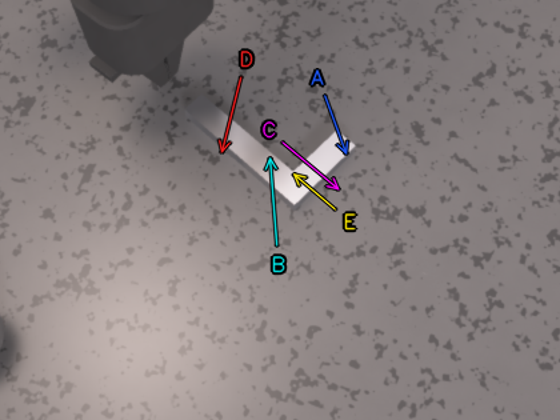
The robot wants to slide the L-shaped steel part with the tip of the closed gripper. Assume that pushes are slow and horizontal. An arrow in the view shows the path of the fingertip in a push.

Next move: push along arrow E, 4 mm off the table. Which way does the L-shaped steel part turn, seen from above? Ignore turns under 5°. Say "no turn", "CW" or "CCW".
no turn
